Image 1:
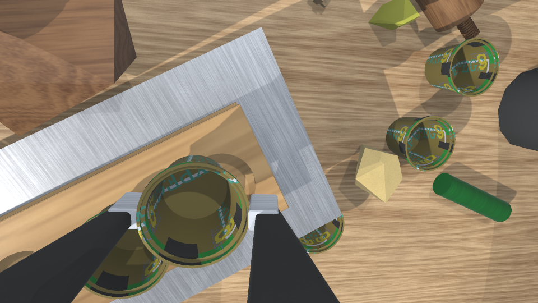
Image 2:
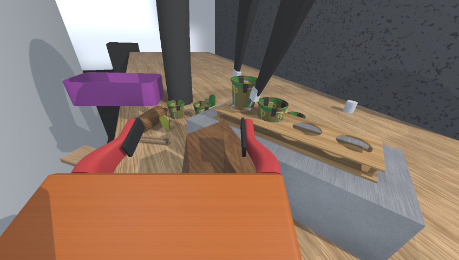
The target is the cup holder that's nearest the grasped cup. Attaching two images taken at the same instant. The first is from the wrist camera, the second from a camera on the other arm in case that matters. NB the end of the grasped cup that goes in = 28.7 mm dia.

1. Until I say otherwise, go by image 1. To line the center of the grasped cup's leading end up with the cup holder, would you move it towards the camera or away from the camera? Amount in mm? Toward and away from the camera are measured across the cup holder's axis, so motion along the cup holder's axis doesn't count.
5 mm away

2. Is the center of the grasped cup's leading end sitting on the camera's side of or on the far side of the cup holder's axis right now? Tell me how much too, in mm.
5 mm to the camera's side

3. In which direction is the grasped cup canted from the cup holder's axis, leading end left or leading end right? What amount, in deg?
1° right

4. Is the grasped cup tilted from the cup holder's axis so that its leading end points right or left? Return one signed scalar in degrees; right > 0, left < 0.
1

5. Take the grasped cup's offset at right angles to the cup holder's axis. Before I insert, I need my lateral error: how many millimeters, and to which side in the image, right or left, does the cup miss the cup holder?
11 mm, left
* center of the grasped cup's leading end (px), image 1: (195, 188)
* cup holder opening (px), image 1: (221, 187)
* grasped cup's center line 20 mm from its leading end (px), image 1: (195, 204)
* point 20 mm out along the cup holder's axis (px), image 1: (225, 202)
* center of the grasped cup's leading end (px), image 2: (243, 103)
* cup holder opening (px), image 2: (240, 106)
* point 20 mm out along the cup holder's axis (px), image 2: (241, 93)
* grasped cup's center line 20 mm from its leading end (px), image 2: (244, 89)
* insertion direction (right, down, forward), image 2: [-0.05, 0.86, 0.51]
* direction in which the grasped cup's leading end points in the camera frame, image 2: [-0.06, 0.85, 0.53]
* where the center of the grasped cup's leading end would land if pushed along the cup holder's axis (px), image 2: (242, 110)
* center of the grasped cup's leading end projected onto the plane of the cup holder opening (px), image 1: (194, 181)

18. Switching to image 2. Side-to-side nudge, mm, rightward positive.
-4 mm

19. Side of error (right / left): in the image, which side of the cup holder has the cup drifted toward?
Right

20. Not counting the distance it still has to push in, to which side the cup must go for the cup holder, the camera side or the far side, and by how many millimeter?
To the far side, 12 mm.
